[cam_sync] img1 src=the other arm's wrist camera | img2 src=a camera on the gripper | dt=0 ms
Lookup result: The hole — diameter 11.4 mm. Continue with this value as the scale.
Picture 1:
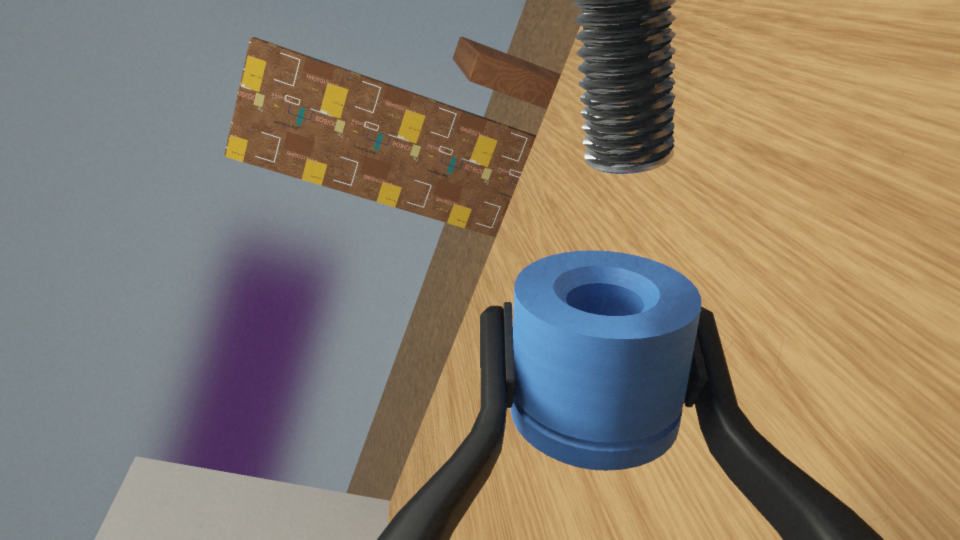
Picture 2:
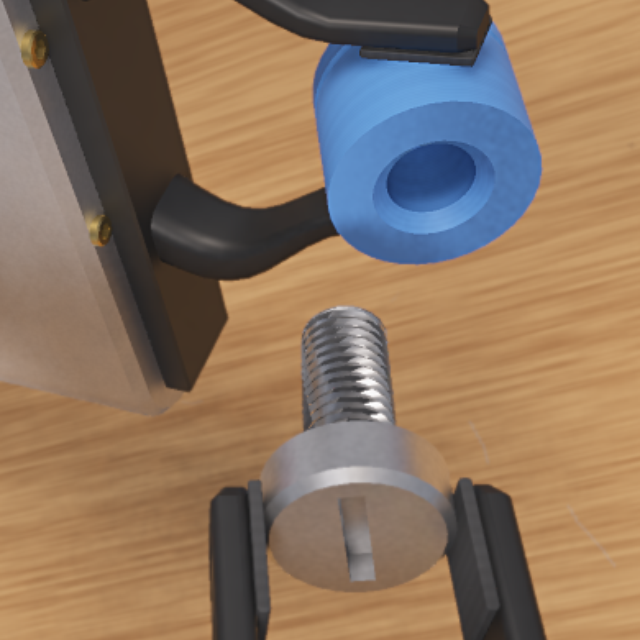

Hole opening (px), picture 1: (605, 289)
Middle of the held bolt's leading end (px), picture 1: (628, 158)
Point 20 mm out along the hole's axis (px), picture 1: (619, 156)
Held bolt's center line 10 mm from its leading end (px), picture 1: (626, 66)
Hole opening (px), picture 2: (433, 189)
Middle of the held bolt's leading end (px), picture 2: (343, 336)
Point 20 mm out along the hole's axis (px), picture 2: (460, 303)
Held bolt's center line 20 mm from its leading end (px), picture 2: (351, 464)
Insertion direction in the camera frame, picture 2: [-0.01, -0.81, 0.59]
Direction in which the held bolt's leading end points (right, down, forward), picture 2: [0.07, -0.72, 0.69]
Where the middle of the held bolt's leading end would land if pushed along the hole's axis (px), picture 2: (323, 195)
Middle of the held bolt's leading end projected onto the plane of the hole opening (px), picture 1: (609, 341)
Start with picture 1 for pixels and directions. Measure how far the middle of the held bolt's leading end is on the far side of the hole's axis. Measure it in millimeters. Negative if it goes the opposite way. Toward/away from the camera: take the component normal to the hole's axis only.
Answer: -14
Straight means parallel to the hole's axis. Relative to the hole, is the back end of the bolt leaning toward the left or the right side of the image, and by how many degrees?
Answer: Toward the left side, 7 degrees
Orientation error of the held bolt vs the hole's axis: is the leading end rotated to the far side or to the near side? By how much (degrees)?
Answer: 5° to the far side
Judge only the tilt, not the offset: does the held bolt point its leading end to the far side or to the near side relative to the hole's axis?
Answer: Far side
